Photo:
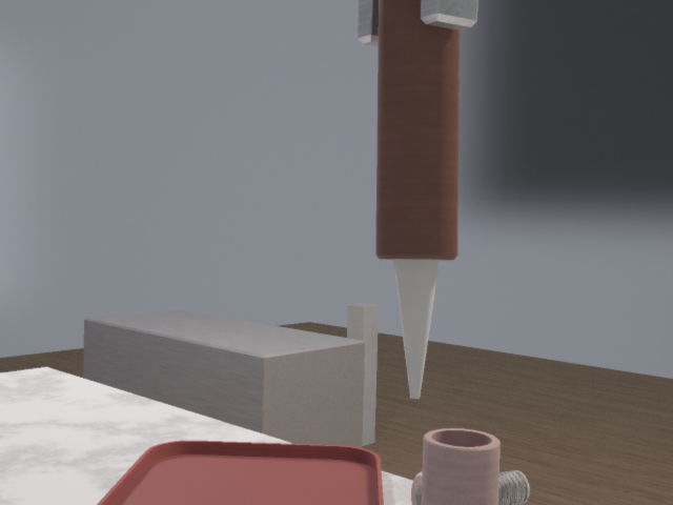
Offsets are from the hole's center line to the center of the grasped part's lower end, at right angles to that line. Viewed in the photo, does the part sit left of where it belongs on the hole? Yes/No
Yes

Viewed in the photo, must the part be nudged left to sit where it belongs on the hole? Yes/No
No

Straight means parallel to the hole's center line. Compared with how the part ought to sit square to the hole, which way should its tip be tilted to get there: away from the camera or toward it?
Away from the camera

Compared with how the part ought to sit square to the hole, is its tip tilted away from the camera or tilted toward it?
Toward it

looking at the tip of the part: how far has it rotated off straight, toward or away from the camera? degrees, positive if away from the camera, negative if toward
-4°

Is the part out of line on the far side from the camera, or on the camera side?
On the camera side, 9.3 mm.
